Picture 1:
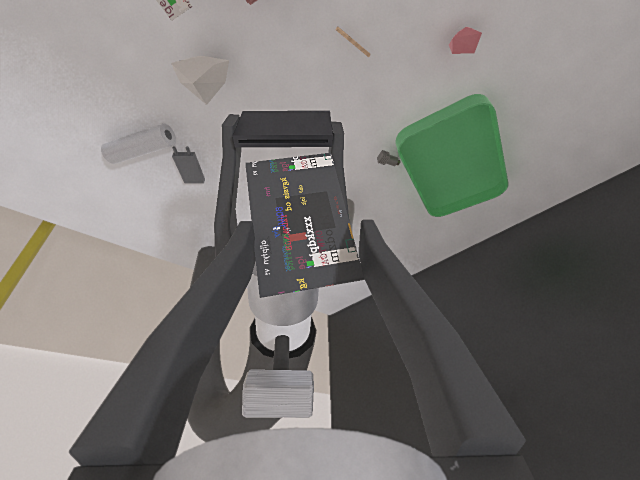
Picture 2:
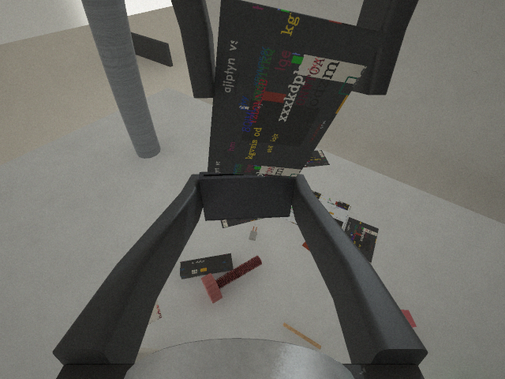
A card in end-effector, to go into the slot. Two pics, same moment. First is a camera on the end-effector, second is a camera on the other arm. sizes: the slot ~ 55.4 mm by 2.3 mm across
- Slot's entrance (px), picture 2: (247, 173)
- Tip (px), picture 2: (253, 175)
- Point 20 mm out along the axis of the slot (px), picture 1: (281, 157)
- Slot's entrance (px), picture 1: (283, 141)
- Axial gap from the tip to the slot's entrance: 5.1 mm

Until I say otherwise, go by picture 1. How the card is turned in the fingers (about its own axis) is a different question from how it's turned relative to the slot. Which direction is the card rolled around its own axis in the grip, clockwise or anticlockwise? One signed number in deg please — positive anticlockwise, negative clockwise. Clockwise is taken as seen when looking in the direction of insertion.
-2

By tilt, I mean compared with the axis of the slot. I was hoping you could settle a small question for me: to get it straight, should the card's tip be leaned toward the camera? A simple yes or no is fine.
No

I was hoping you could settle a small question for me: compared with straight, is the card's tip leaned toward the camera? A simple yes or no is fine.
Yes

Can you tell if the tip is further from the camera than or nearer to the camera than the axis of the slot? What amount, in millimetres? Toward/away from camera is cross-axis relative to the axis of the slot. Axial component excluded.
Further, 7.9 mm

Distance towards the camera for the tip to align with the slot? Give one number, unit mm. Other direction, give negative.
7.9
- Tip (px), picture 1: (288, 157)
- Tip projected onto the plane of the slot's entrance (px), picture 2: (253, 181)
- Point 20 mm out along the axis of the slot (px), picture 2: (247, 146)
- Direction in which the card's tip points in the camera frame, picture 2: [-0.20, 0.52, 0.83]
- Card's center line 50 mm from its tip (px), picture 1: (301, 227)

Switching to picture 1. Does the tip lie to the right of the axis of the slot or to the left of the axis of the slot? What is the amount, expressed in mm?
Right, 4.5 mm
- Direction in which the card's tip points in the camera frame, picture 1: [-0.19, -0.88, 0.43]
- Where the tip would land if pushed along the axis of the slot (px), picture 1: (289, 153)
